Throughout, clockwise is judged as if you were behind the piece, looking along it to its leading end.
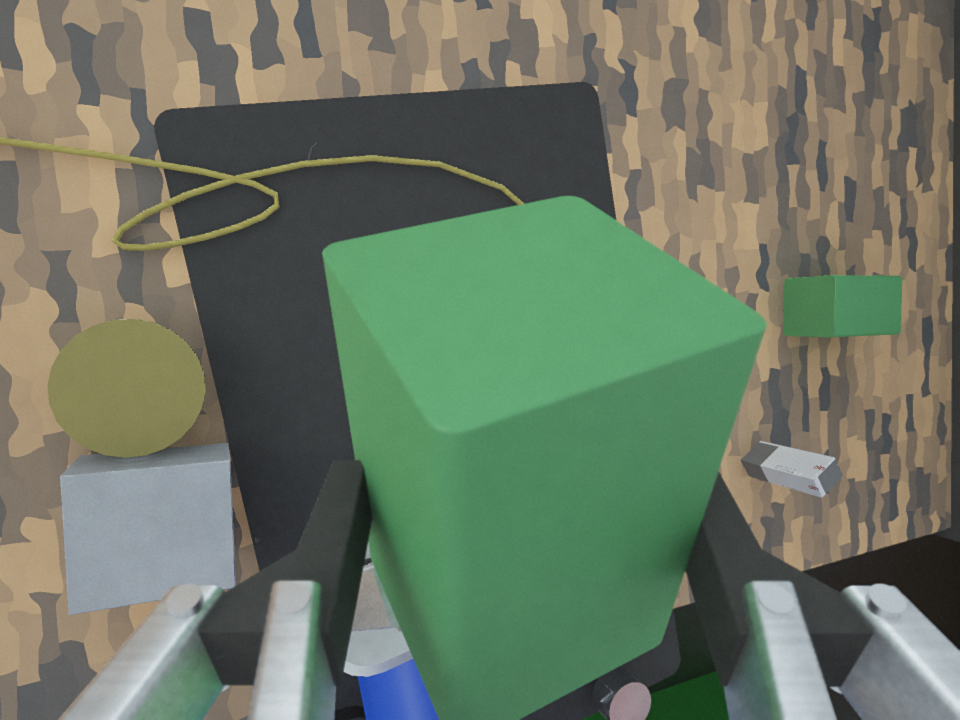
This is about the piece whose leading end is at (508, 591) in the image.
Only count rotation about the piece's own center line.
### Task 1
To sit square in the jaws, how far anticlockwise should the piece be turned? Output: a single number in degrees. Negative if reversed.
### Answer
-27
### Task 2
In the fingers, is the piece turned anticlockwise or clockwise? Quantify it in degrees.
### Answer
27° anticlockwise
